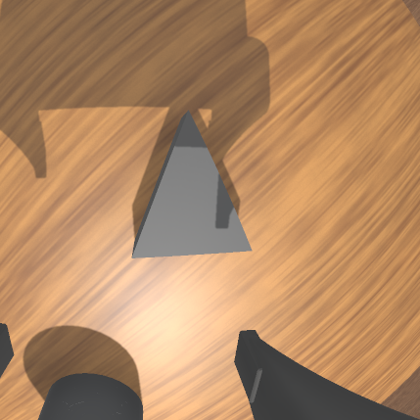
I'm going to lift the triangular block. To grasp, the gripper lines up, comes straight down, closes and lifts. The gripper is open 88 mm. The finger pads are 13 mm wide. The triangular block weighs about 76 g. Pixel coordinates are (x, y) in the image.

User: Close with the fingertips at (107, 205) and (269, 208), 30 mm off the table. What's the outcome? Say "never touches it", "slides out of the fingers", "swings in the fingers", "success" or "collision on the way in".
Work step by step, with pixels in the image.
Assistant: Way in: clear.
The fingers overlap it by 4 mm from their tips.
Width at the pads: 49 mm
Once gripped, the pads press on it about 25° from head-on.
Weight: about 76 g
Center of mass: (188, 203), 1 mm horizontally from the middle of where it's gripped
The pads can hold that.
Answer: success
